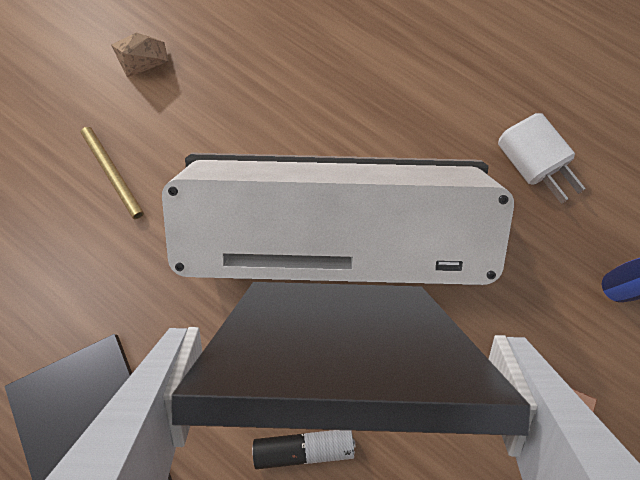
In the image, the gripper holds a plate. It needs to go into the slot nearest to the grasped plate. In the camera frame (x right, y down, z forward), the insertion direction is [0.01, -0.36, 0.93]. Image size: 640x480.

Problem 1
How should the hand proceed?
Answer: Tilt the plate's rear end 14.3° to the far side, pivoting on its tip. Shift the plate 21.2 mm left and 14.6 mm to the far side. Then push it straight in.
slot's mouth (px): (287, 261)
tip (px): (337, 291)
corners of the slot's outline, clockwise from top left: (223, 253), (352, 257), (352, 269), (223, 266)
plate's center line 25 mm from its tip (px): (338, 309)
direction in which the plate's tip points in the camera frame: [0.01, -0.12, 0.99]
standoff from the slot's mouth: 56.4 mm
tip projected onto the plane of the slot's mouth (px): (334, 236)
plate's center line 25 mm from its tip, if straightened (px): (338, 327)
